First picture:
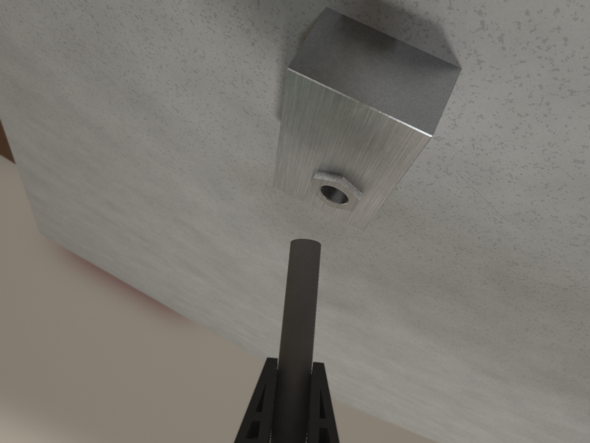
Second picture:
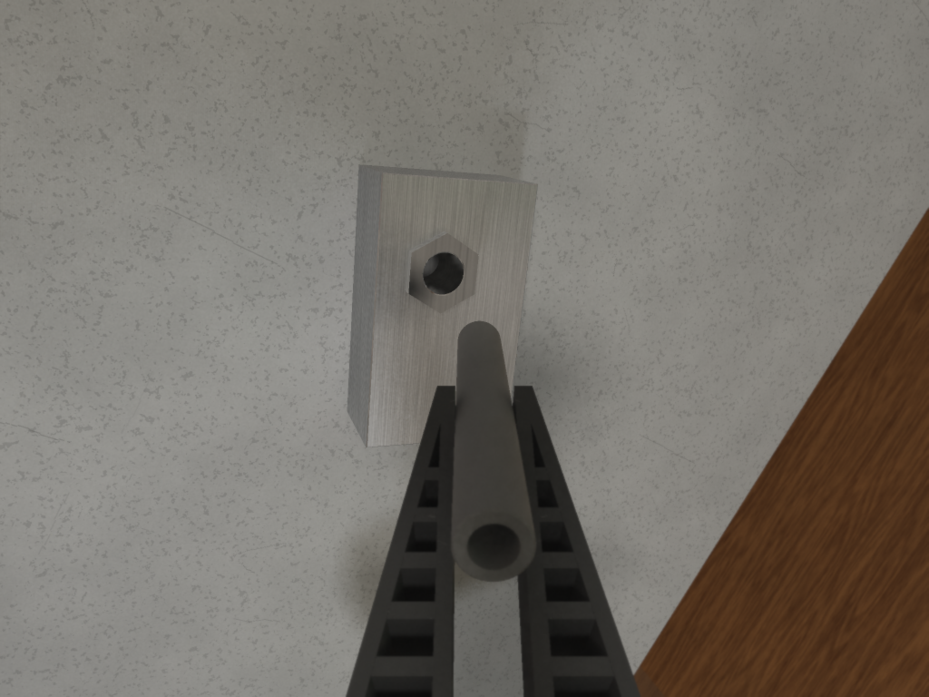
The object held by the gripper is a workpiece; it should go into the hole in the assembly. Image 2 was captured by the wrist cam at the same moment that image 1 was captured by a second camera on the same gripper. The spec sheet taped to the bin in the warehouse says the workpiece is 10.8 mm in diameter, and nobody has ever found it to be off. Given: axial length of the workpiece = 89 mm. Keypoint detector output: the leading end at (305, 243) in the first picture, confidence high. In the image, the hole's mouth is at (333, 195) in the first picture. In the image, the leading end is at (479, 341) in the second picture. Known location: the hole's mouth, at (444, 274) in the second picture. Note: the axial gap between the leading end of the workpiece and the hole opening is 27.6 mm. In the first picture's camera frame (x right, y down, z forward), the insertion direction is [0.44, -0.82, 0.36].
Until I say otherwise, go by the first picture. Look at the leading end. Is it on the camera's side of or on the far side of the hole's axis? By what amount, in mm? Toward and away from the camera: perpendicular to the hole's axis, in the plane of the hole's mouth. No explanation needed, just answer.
Camera's side, 11 mm

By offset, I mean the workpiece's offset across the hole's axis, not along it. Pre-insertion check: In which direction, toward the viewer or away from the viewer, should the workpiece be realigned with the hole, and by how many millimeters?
Away from the viewer, 11 mm

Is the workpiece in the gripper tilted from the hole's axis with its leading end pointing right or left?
Left

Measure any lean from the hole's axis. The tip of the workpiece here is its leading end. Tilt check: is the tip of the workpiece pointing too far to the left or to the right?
left
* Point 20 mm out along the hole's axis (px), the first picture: (312, 237)
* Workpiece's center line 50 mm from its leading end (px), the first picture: (292, 396)
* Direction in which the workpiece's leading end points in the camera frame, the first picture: [0.09, -0.93, 0.36]
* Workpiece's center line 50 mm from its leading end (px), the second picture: (484, 421)
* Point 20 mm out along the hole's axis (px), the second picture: (469, 291)
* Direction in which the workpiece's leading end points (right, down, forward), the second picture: [0.00, -0.30, 0.95]
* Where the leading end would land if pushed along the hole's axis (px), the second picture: (443, 312)
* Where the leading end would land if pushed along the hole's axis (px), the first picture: (337, 182)
